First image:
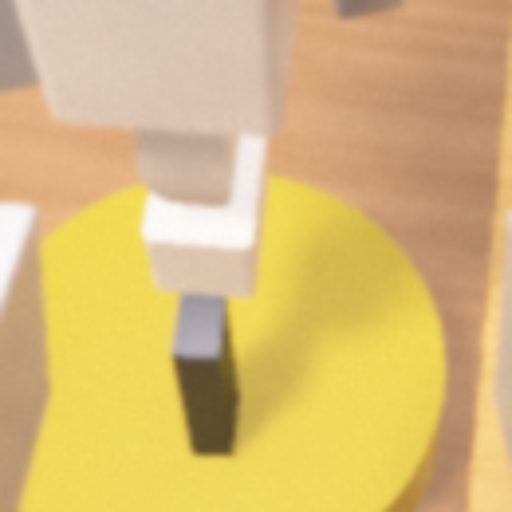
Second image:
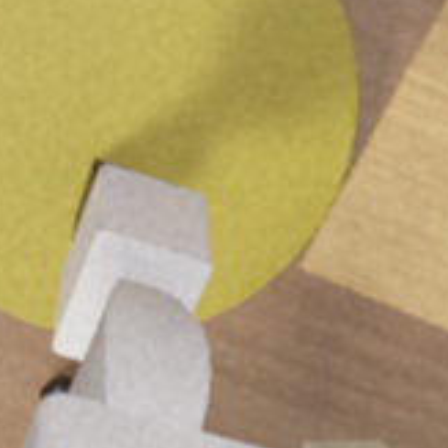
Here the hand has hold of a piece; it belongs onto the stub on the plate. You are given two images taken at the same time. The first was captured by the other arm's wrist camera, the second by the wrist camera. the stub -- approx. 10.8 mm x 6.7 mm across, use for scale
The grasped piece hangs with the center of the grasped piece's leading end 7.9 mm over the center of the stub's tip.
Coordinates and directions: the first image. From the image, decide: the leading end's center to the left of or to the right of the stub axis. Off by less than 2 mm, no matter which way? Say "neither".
Right
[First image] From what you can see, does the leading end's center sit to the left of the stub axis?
No
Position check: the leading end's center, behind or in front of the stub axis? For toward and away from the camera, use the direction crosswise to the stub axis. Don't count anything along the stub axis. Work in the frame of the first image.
Behind
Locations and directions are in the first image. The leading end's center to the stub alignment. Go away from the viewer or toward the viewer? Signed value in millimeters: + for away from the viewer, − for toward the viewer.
-8.7
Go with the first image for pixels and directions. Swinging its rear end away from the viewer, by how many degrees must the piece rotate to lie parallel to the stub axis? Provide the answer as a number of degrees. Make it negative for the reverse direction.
9
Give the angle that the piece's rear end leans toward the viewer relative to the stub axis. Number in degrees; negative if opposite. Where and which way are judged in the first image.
9
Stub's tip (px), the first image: [199, 322]
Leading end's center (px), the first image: [212, 236]
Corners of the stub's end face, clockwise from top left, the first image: [180, 289], [226, 291], [218, 357], [170, 354]
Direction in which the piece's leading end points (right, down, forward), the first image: [0.02, 0.49, 0.87]
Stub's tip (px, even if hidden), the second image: [99, 273]
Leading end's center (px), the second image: [131, 237]
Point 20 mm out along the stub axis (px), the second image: [95, 338]
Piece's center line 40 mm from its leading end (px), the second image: [127, 440]
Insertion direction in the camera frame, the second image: [-0.01, -0.50, 0.86]
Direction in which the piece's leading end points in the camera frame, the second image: [0.00, -0.62, 0.78]
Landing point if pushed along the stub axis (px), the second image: [131, 215]
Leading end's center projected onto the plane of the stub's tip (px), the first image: [217, 267]
